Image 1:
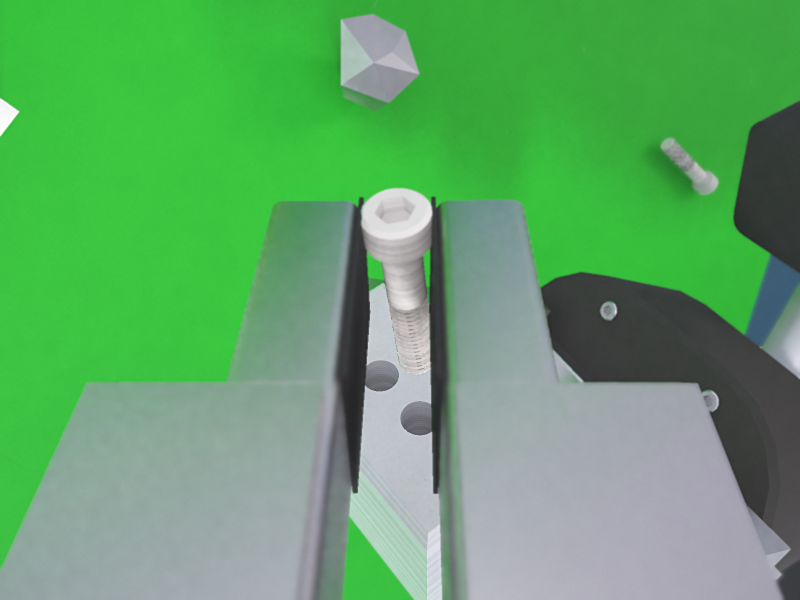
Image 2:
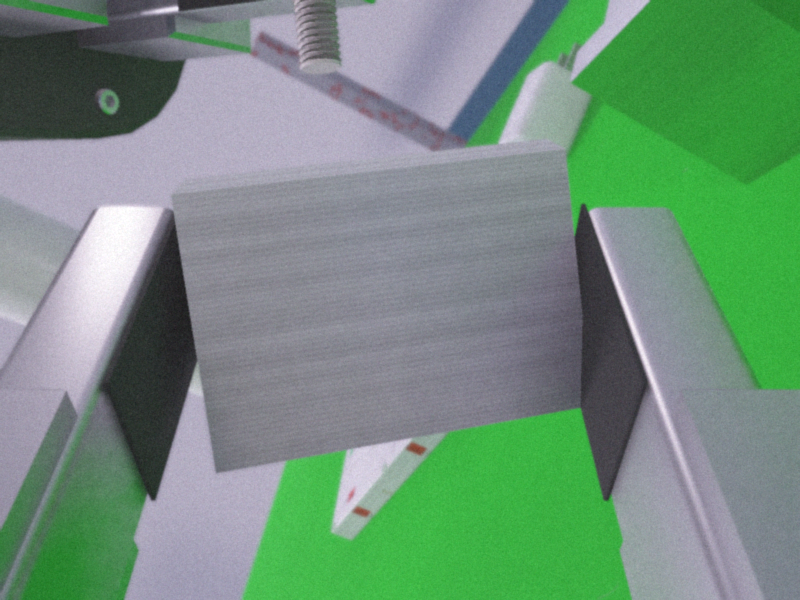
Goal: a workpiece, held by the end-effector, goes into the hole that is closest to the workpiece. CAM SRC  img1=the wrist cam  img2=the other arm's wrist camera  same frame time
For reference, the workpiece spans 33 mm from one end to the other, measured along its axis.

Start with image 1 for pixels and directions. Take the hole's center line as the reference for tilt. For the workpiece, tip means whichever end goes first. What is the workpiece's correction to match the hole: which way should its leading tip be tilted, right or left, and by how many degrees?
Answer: Left, 4 degrees

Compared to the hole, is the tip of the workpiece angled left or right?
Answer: Right.

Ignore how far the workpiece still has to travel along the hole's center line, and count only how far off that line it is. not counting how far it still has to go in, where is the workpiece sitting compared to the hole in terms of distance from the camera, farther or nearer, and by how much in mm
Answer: farther, 2.6 mm

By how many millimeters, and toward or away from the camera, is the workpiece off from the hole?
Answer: 2.6 mm away from the camera.

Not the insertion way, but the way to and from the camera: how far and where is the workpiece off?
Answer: 2.6 mm too far from the camera
